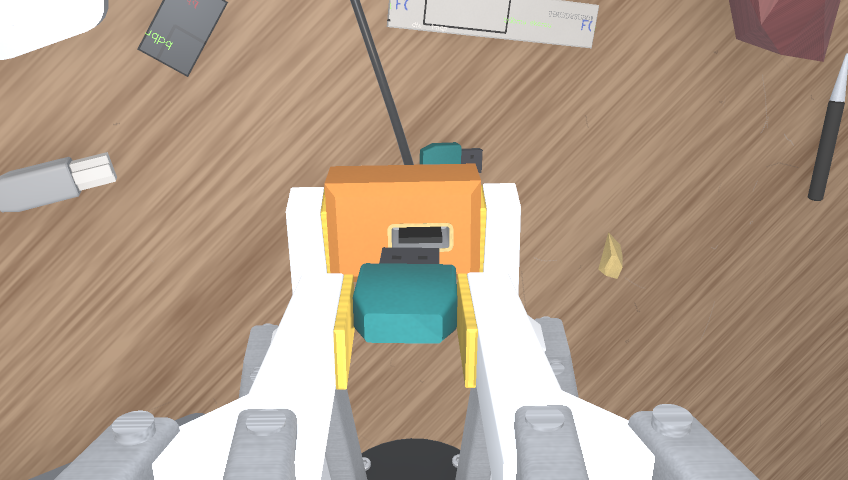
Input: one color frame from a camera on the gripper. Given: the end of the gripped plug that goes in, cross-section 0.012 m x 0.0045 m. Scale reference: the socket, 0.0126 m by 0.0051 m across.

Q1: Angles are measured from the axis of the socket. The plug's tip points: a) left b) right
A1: b
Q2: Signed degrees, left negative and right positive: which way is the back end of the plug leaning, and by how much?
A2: -3°
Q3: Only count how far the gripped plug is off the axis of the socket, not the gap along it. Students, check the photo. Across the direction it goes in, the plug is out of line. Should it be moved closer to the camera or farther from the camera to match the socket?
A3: Closer
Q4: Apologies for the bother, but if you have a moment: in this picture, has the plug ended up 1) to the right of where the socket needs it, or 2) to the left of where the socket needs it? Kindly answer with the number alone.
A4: 2
